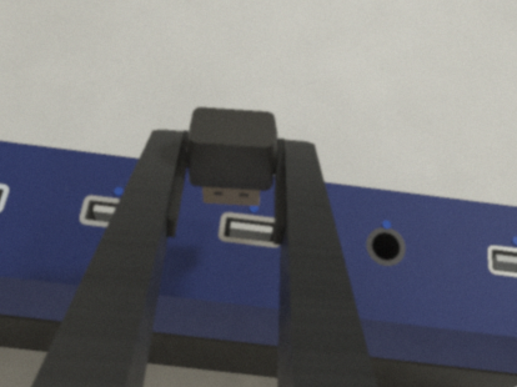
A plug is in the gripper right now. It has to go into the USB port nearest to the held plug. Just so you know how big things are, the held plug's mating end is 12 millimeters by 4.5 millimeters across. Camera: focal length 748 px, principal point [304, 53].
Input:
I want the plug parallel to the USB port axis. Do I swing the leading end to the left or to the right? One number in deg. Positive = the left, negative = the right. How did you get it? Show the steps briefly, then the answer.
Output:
Leading end at [231, 195]
30 mm back along its center line: [232, 128]
If it were straight, that would be at [238, 129]
The difference has a component of 5.9 px to the left
At about 5.46 px/mm, that's 5.9 / 5.46 = 1.1 mm
Its tail end leans asin(1.1 / 30) = 2° that way, so its leading end points to the right
Final answer: 2
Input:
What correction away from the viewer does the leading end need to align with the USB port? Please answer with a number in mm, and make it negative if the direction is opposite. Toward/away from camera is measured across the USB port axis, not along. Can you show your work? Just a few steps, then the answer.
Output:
Leading end at [231, 195], USB port at [251, 229]
Gap along the axis ≈ 13.9 mm
Pushed straight in, it lands at [229, 219]
Its miss has a component of 7.5 px away from the viewer
Scale that way ≈ 4.14 px/mm
Offset = 7.5 / 4.14 = 1.8 mm
Final answer: -1.8
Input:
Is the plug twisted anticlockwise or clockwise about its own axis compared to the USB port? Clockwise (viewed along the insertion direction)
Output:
Anticlockwise
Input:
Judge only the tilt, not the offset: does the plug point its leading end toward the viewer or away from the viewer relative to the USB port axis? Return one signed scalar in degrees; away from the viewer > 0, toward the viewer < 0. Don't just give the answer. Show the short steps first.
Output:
If it were straight, the plug would be seen about 23° from end-on
It's seen about 24° from end-on
Its tail end leans 24 - 23 = 1° away from the viewer, so its leading end points toward the viewer
Final answer: -1
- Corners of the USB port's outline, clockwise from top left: [226, 216], [278, 223], [276, 243], [223, 236]
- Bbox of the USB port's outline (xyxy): [223, 216, 278, 243]
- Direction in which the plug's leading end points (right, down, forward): [-0.09, 0.56, 0.82]
